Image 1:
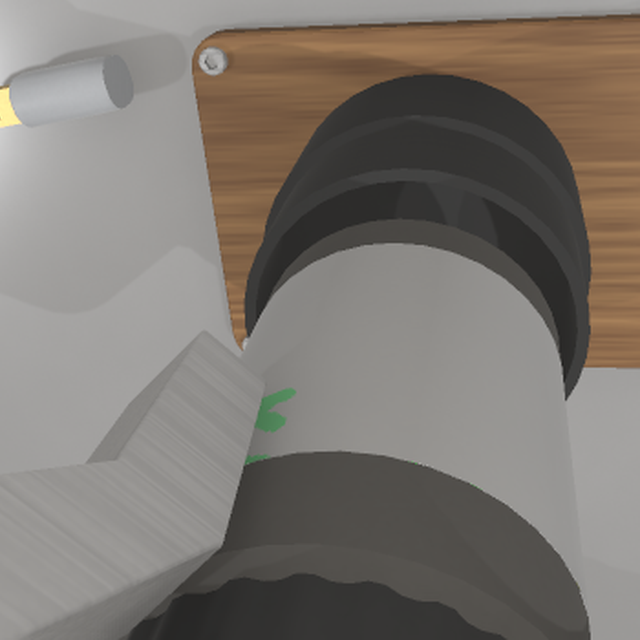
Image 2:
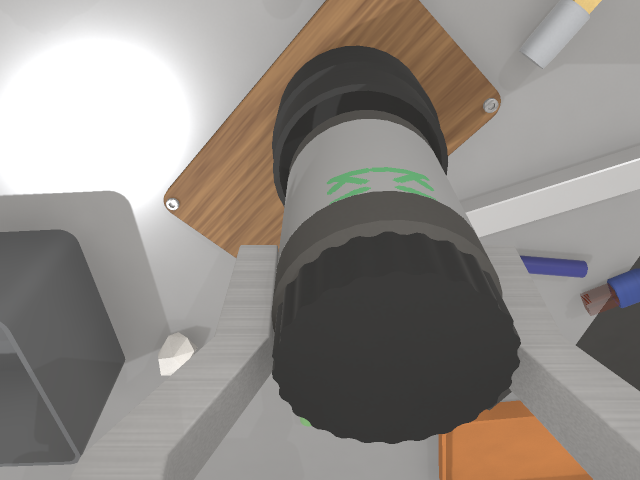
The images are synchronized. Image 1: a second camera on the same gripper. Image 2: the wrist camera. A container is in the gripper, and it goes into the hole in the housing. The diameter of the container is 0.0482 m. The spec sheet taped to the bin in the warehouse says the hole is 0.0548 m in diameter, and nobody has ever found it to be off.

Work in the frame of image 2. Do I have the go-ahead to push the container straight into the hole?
Yes. It's lined up and straight, so slide it straight in.
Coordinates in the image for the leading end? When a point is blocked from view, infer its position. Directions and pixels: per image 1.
(409, 346)
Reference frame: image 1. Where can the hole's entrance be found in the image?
(413, 329)
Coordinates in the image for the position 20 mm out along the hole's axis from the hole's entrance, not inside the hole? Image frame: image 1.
(400, 402)
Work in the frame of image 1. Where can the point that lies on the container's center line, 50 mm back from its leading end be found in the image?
(365, 597)
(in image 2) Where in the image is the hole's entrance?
(360, 172)
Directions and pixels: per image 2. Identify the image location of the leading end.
(362, 180)
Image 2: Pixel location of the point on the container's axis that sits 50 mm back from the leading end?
(378, 272)
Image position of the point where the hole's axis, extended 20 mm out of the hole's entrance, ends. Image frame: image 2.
(364, 200)
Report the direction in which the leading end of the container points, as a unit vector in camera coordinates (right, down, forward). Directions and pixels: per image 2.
[0.00, -0.55, 0.84]
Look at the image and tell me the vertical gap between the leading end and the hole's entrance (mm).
5.8 mm
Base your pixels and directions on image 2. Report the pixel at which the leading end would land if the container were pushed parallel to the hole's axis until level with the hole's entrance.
(360, 172)
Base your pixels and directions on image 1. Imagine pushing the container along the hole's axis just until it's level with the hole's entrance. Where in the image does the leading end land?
(412, 327)
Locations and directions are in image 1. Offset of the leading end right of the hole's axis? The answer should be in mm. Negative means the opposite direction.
-0.1
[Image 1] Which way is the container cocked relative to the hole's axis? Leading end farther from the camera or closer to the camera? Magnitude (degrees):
0 degrees
